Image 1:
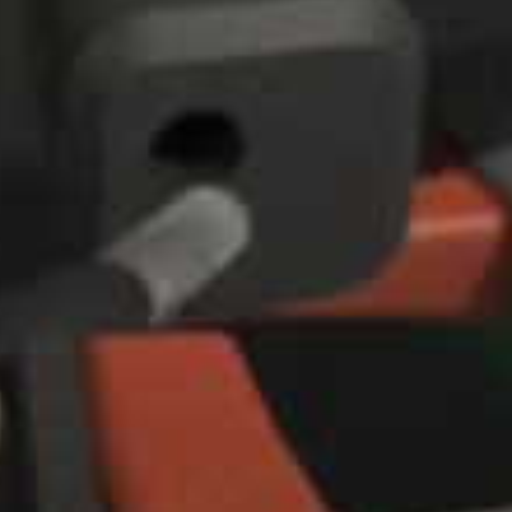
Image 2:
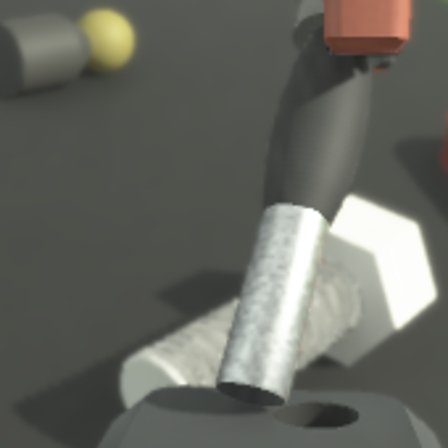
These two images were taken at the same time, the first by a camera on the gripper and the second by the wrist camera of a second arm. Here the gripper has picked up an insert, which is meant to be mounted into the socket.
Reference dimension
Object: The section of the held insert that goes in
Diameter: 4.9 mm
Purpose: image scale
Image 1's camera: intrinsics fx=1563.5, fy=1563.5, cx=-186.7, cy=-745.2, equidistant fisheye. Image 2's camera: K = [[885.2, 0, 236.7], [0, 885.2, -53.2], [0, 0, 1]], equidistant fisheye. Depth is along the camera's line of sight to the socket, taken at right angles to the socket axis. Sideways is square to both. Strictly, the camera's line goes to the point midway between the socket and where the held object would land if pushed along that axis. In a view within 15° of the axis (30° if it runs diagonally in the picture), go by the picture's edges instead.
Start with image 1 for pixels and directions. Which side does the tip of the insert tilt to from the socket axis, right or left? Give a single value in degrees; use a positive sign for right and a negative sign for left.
27
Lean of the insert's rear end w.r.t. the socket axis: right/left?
left
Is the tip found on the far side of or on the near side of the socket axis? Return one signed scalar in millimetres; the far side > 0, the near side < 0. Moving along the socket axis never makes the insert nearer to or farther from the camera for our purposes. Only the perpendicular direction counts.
4.3
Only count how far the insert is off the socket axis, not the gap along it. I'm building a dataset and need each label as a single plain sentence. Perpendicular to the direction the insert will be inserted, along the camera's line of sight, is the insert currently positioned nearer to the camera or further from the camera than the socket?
It is positioned further from the camera.
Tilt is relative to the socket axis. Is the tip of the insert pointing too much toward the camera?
No
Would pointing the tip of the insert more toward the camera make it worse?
No
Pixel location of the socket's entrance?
(197, 151)
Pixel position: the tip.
(211, 224)
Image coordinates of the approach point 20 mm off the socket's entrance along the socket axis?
(269, 346)
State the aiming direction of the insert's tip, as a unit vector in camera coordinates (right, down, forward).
[0.59, 0.22, 0.78]
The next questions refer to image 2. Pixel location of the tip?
(250, 394)
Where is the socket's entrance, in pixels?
(315, 414)
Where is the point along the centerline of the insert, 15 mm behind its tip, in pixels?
(301, 201)
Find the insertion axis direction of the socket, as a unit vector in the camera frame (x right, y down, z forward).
[-0.04, 0.98, -0.19]
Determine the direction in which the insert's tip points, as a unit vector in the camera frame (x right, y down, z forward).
[-0.25, 0.69, -0.67]
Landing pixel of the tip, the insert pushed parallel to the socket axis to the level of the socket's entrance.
(249, 415)
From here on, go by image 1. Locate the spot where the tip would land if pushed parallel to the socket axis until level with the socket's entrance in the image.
(206, 211)
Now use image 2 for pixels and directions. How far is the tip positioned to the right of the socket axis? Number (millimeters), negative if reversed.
-4.3
